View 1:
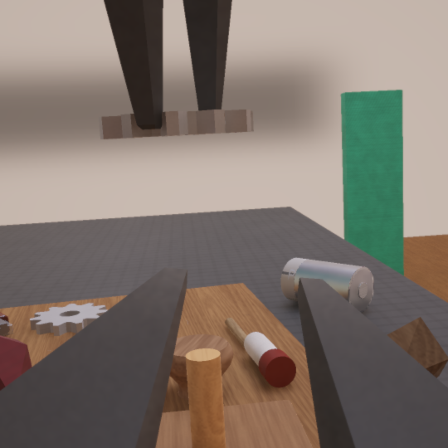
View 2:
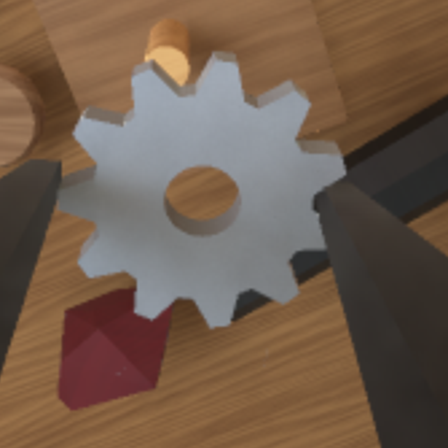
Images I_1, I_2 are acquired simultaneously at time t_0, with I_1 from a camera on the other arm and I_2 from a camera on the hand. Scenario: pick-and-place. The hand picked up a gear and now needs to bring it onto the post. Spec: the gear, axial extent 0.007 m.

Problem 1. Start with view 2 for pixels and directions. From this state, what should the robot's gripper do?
Shift the gear 10 mm left. Then slide it straight on.
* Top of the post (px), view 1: [202, 354]
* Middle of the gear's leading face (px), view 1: [177, 135]
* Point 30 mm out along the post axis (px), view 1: [197, 280]
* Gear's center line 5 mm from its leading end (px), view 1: [176, 121]
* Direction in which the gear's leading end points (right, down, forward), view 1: [0.05, 0.98, 0.17]
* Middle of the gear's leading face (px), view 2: [201, 186]
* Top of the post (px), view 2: [166, 69]
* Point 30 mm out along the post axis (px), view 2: [162, 99]
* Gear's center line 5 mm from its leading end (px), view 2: [202, 196]
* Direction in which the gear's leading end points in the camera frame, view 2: [0.00, -0.32, 0.95]
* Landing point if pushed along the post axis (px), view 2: [198, 72]
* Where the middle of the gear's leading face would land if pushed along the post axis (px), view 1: [193, 363]

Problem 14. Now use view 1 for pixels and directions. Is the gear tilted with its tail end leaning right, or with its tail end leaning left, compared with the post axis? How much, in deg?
0.0°
